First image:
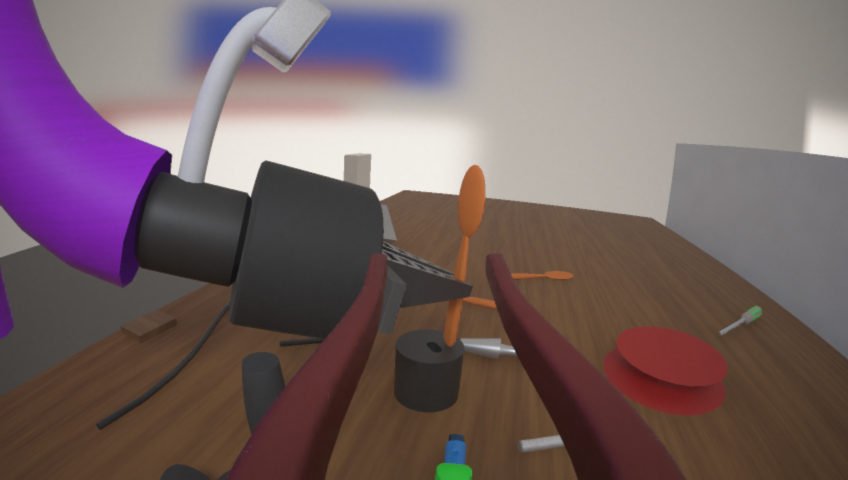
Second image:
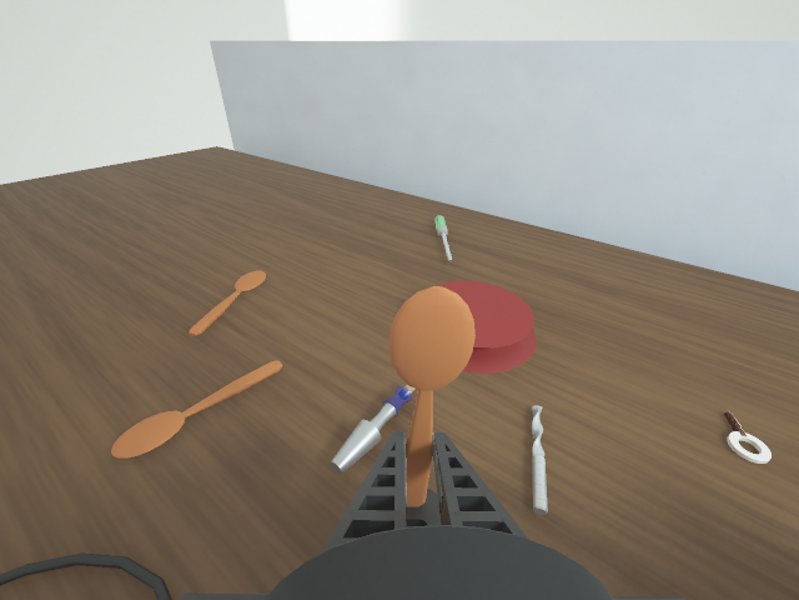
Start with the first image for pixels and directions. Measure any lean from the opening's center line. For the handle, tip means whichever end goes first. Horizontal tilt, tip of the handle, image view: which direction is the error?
Left
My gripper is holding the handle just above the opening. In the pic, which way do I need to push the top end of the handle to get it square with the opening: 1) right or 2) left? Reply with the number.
2
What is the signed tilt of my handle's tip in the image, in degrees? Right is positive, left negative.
-3°
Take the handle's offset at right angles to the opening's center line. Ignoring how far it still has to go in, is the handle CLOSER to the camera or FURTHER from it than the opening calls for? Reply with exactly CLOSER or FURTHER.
FURTHER
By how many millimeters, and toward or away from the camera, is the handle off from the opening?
5 mm away from the camera.
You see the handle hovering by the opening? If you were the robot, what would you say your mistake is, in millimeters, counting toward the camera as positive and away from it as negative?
-5 mm
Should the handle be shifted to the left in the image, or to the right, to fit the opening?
It should be shifted to the left.
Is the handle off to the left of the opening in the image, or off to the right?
It's off to the right.
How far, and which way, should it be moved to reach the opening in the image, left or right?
9 mm left
